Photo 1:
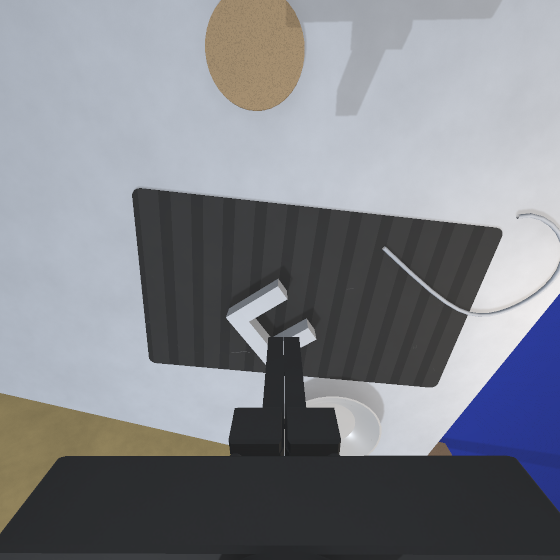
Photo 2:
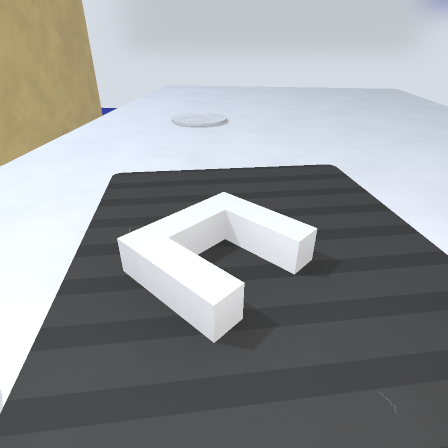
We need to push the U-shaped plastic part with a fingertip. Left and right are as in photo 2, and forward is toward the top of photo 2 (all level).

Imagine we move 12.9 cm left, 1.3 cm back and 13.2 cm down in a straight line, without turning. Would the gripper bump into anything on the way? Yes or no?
No
